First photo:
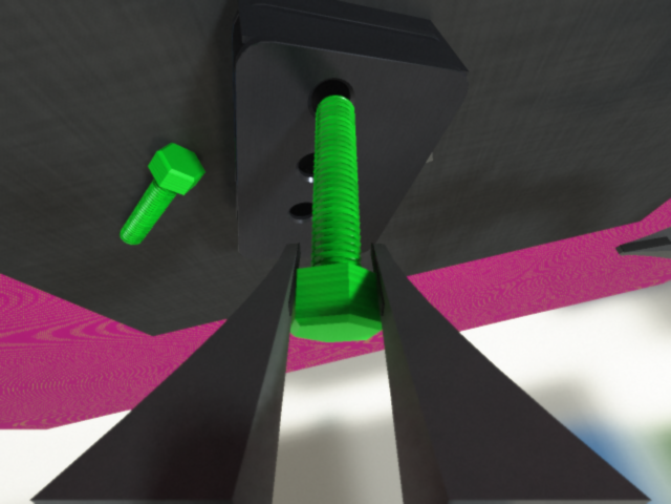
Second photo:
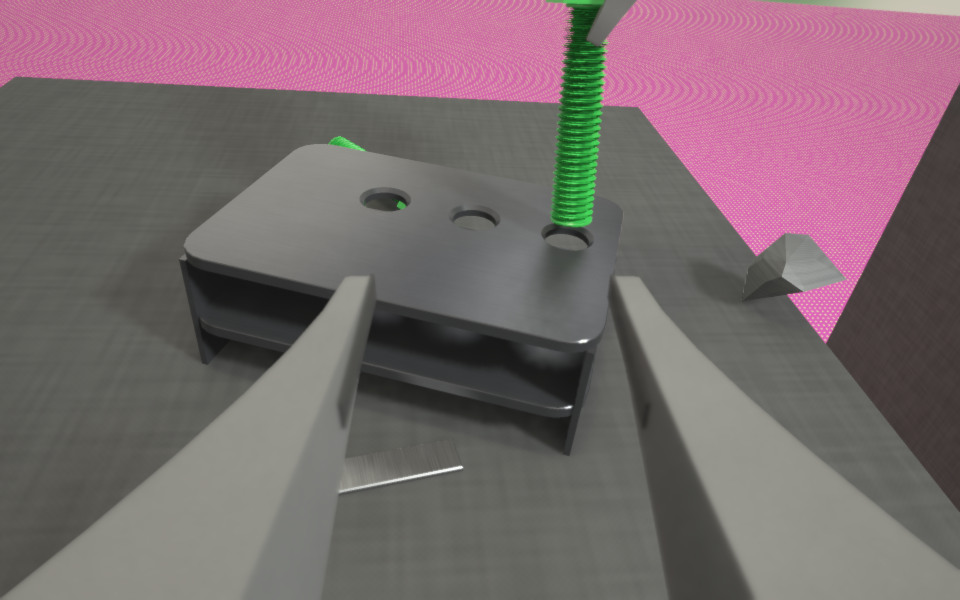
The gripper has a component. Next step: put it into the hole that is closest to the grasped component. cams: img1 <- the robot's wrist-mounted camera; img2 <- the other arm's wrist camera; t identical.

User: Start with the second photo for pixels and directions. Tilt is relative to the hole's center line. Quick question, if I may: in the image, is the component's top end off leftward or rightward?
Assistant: It is off 6° leftward.
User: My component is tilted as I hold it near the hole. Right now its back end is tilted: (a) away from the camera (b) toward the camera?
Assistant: a
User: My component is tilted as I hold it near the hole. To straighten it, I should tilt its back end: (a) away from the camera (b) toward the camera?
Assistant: b
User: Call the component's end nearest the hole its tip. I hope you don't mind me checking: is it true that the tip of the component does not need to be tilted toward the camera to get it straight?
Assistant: Yes
